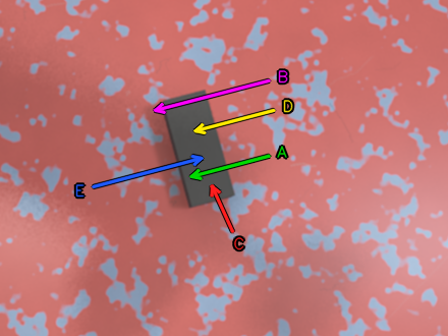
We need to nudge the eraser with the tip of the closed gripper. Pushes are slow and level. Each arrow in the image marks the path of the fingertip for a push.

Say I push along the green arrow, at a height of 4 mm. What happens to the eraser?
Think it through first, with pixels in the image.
The push goes from (269, 156) to (191, 176).
In the image, it goes mostly left.
The center of mass is at (197, 150).
The push's line passes below the center of mass.
Pushing left, below the center of mass, turns it clockwise.
Answer: It slides, and turns clockwise by about 50° (seen from above).
